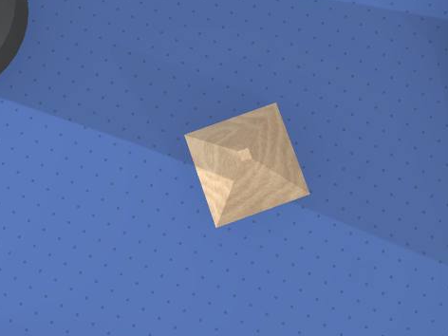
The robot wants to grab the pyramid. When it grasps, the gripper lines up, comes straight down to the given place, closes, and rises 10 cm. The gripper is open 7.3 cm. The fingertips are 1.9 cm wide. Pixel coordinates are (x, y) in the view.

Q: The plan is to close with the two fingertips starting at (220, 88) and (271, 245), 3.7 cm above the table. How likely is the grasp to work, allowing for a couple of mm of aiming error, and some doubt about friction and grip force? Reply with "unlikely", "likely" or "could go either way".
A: could go either way
